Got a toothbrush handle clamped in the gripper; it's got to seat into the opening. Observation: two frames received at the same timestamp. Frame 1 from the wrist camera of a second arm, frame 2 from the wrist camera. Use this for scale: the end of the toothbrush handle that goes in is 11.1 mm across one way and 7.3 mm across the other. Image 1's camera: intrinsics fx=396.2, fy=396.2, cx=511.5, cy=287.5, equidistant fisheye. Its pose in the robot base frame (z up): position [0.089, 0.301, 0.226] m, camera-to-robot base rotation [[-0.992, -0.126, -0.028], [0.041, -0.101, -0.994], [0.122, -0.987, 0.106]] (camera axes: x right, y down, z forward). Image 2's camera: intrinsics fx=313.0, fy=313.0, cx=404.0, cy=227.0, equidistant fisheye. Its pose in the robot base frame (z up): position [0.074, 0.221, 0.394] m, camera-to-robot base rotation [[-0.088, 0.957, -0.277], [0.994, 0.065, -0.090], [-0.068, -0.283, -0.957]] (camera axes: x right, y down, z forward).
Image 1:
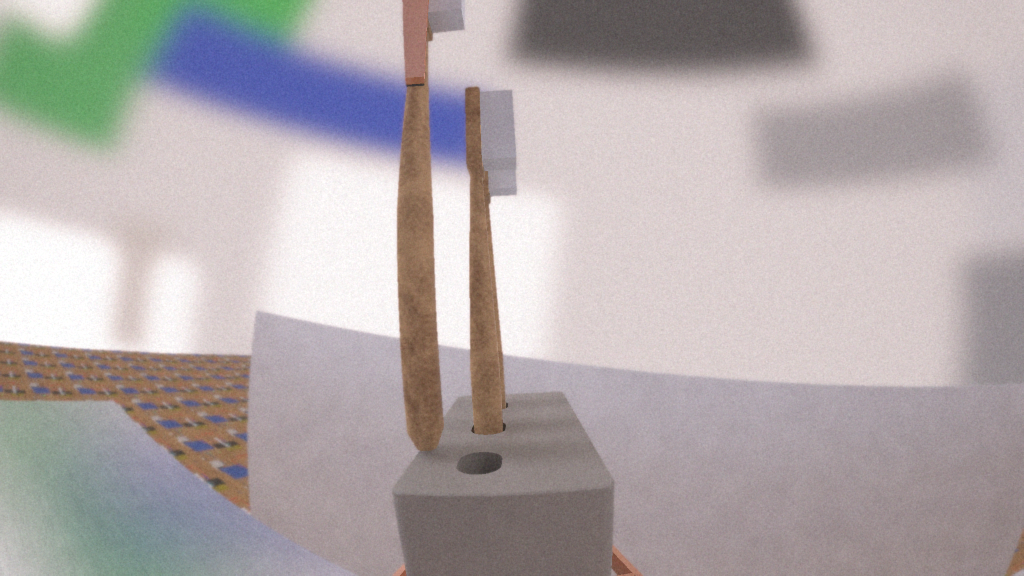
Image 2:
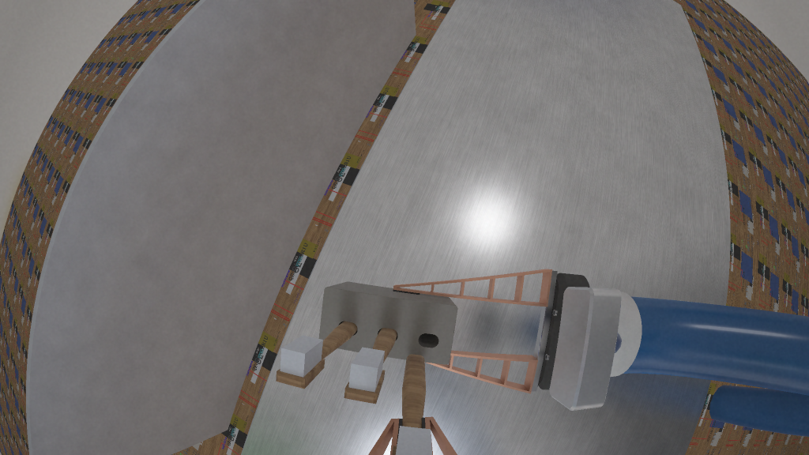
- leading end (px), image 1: (427, 446)
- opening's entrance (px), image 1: (479, 462)
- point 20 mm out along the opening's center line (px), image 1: (473, 365)
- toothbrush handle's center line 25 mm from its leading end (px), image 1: (419, 332)
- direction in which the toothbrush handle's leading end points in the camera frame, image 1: [0.05, 1.00, -0.07]
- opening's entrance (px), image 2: (428, 340)
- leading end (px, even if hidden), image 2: (415, 358)
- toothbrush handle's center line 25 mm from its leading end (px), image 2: (414, 371)
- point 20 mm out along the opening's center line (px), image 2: (429, 349)
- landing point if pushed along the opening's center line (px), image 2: (415, 357)
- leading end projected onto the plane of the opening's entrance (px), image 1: (428, 452)

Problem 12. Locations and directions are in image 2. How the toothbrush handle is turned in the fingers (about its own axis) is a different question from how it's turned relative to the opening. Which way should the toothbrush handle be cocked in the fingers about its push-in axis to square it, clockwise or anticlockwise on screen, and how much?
anticlockwise, 11°

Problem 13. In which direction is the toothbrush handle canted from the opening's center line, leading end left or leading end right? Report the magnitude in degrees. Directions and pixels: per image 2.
0°

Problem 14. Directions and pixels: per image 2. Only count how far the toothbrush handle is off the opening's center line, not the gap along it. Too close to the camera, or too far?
Too far.

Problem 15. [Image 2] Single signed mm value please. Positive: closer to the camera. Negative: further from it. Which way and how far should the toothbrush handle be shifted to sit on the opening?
10.8

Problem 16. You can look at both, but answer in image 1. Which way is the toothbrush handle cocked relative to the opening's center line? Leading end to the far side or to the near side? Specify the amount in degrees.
0°
